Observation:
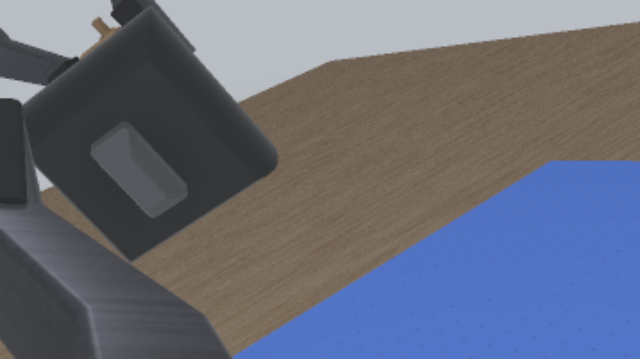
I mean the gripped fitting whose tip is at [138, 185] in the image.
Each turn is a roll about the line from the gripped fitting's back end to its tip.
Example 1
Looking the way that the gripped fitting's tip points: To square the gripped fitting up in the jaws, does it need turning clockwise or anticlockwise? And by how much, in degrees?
clockwise, 7.2 degrees
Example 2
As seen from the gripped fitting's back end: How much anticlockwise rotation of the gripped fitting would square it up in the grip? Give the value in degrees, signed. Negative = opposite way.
-7.2
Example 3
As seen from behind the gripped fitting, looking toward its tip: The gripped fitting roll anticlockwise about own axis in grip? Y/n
yes
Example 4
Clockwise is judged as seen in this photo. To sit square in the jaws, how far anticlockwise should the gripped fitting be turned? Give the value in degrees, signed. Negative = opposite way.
7.2
